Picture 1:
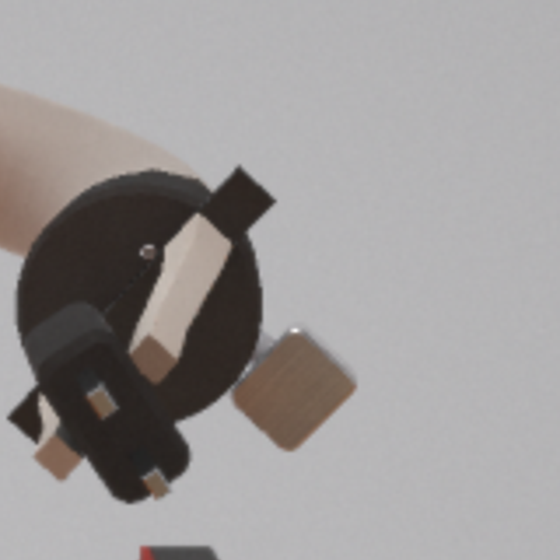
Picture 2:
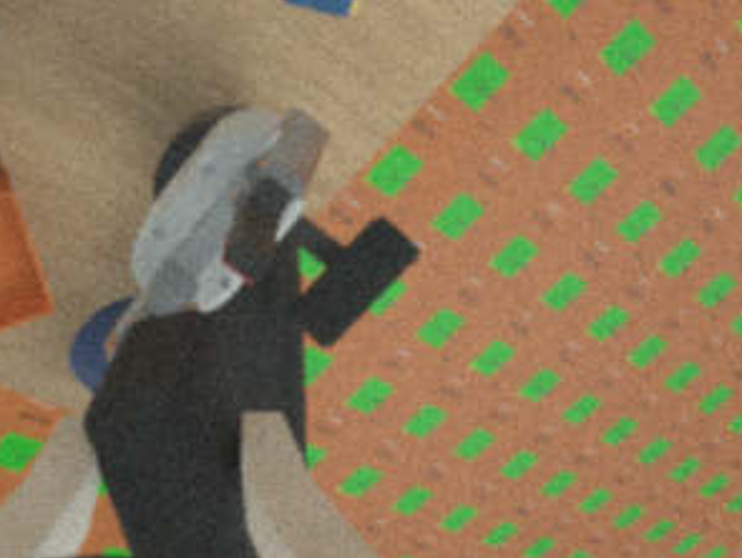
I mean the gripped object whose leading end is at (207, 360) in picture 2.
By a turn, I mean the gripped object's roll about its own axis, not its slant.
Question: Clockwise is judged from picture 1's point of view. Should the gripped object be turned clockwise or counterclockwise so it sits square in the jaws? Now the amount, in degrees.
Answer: counterclockwise, 16 deg
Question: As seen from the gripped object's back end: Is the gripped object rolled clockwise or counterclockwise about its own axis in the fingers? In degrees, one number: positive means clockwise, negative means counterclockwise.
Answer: -16
